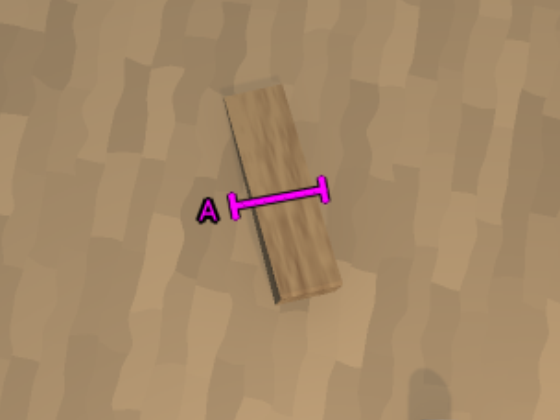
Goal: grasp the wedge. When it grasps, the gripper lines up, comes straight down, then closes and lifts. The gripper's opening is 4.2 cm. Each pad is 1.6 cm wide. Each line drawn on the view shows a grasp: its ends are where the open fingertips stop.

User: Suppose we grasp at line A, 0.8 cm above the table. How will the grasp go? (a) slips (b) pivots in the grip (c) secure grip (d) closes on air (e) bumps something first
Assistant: c
